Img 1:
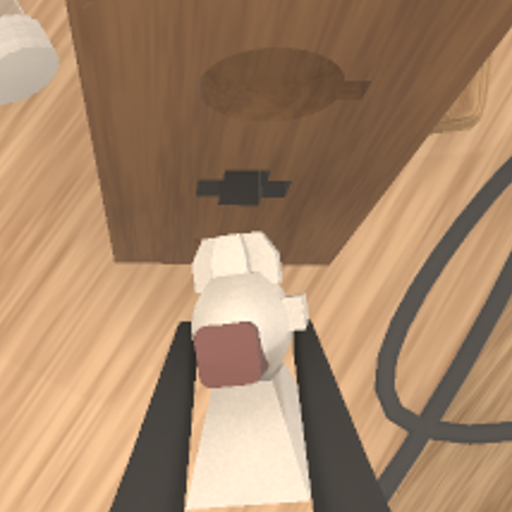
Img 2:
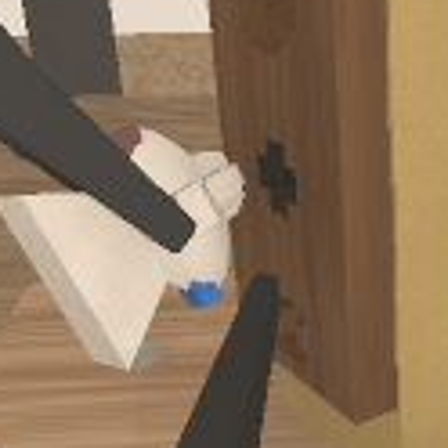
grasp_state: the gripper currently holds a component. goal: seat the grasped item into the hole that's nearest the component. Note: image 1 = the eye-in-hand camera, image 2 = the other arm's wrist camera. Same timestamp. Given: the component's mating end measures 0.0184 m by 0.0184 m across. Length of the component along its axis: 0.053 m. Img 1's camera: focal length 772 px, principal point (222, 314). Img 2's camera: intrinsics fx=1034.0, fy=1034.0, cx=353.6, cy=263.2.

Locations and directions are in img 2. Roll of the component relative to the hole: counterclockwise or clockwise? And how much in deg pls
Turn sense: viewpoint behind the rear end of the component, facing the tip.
Counterclockwise, 17°

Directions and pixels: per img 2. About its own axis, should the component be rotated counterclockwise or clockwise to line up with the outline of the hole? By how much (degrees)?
Clockwise, 17°

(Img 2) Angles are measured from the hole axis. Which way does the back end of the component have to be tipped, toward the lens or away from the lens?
Away from the lens

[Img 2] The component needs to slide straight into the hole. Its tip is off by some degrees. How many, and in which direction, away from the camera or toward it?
2 degrees, away from the camera.

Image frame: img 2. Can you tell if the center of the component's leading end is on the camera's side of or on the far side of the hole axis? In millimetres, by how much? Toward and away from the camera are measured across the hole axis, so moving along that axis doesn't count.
Far side, 1 mm

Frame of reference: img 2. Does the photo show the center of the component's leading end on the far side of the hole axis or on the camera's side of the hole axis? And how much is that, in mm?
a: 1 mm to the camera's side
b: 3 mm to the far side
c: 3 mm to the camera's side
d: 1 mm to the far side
d

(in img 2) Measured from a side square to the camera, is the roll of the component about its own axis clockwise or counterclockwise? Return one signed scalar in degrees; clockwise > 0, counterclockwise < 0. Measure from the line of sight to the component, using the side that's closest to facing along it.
12

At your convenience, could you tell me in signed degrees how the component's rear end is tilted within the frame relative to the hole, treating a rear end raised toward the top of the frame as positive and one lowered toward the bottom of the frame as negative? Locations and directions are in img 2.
-17°

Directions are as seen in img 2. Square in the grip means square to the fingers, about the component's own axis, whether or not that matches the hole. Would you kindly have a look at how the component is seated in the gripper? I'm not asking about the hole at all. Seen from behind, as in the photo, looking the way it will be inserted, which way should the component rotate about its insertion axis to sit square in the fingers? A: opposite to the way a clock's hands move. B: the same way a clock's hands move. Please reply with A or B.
B

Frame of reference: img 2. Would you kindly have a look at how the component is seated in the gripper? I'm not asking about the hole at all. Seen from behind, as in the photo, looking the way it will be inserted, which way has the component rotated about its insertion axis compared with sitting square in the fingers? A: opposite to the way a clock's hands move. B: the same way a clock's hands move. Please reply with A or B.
A

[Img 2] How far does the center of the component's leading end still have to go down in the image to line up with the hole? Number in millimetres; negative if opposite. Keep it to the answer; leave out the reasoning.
4

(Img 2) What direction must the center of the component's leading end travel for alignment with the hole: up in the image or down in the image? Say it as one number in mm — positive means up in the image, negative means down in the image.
-4

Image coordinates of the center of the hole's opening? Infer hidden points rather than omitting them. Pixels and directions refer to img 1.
(242, 188)

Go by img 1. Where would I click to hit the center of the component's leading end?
(233, 235)

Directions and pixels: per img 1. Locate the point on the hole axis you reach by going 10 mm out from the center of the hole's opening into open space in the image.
(243, 230)

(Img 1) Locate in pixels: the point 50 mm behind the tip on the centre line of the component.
(262, 456)

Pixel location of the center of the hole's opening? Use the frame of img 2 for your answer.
(276, 178)

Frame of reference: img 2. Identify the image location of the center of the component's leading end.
(228, 173)

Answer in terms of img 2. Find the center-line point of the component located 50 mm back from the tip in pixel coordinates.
(70, 276)

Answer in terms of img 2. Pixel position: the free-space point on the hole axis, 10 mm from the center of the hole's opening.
(243, 186)

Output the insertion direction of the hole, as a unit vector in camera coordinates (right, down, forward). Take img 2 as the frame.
[0.84, -0.26, 0.48]

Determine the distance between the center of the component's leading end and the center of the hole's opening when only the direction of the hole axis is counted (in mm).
12 mm

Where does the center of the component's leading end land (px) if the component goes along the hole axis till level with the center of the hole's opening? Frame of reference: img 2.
(270, 163)

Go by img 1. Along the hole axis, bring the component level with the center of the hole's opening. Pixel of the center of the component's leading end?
(232, 182)
